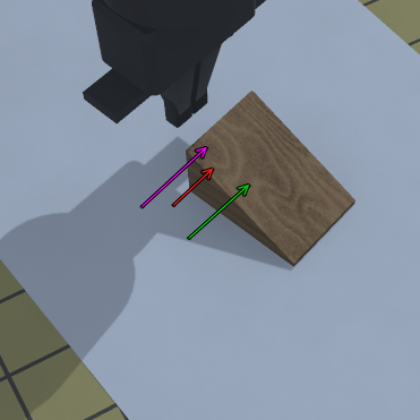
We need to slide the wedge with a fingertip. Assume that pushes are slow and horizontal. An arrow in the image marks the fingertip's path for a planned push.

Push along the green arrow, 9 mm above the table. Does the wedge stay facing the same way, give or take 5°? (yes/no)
yes
